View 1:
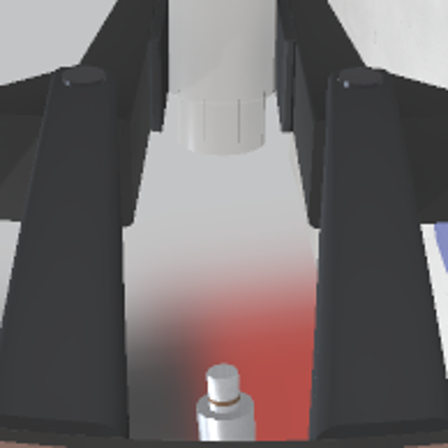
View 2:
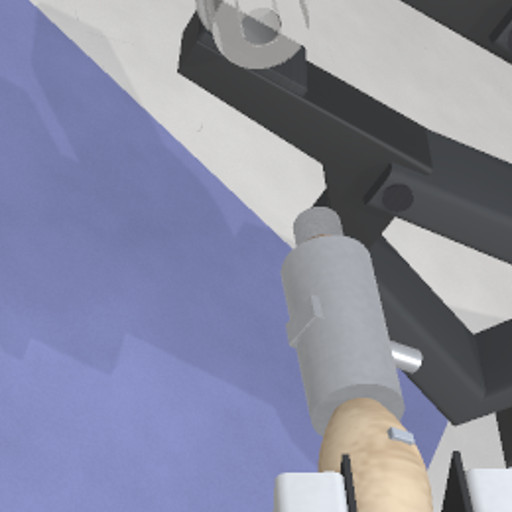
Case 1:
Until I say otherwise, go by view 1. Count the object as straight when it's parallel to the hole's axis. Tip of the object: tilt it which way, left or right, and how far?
4.3° to the right
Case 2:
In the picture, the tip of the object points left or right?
left
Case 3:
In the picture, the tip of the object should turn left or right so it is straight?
right
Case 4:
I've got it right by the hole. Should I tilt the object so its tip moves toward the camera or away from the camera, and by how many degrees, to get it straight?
Tip toward the camera, 2.4°
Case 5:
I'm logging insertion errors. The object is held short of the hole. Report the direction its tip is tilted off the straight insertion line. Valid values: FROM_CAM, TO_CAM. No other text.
FROM_CAM
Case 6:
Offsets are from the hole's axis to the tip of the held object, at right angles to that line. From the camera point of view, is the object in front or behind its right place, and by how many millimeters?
In front, 1.3 mm
